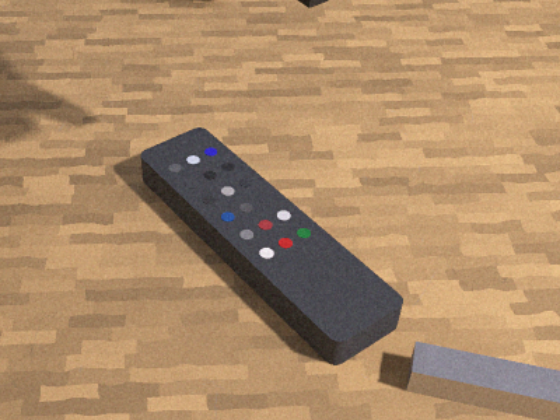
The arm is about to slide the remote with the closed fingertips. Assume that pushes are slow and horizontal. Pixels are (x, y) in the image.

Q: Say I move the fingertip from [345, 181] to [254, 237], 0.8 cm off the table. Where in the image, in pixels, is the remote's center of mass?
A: [259, 233]

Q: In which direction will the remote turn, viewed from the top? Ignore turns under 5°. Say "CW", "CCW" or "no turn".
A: no turn
